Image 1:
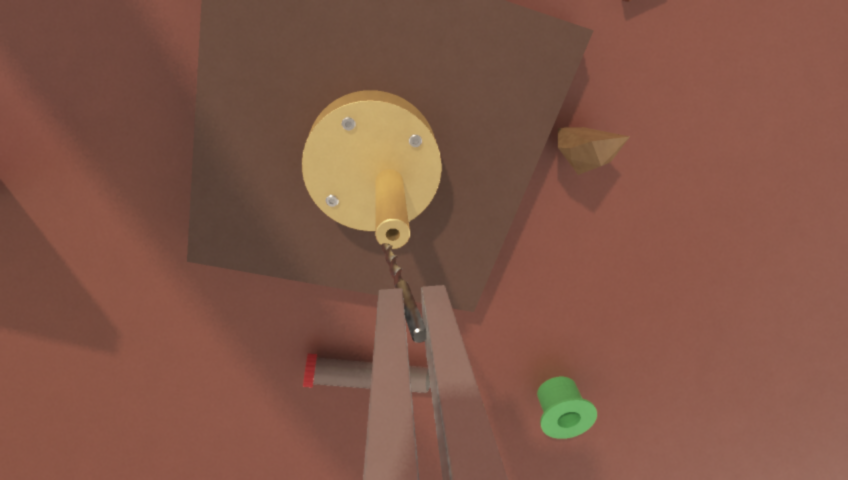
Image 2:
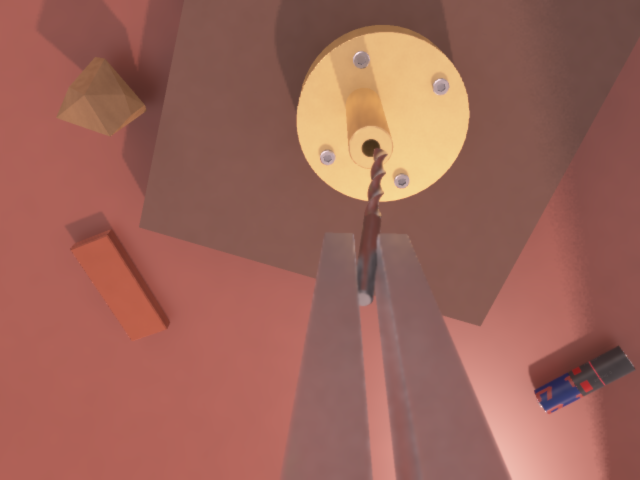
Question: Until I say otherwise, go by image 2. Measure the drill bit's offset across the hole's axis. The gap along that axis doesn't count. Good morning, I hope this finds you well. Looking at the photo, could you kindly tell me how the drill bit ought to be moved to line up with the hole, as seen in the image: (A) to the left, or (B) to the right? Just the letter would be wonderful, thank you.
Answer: A

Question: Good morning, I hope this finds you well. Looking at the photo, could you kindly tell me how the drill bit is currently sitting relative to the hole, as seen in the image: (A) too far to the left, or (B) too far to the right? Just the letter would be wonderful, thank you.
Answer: B

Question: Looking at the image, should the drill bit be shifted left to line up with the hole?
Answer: Yes

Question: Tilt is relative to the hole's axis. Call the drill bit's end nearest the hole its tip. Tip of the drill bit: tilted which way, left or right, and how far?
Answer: 8.7° to the right

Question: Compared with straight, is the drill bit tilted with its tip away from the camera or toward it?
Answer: It's tilted with its tip toward the camera.

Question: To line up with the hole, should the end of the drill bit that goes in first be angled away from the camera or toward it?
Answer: away
